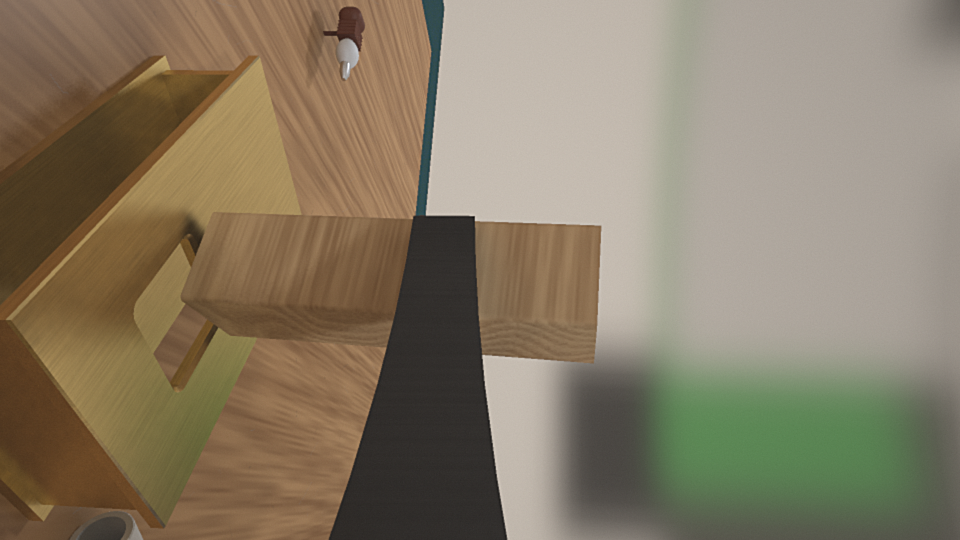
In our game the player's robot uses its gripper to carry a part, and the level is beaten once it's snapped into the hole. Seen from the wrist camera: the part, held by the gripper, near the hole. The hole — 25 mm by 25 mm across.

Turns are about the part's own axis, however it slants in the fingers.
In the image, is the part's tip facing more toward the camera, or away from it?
away

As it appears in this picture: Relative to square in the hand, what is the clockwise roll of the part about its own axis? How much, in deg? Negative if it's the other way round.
-24
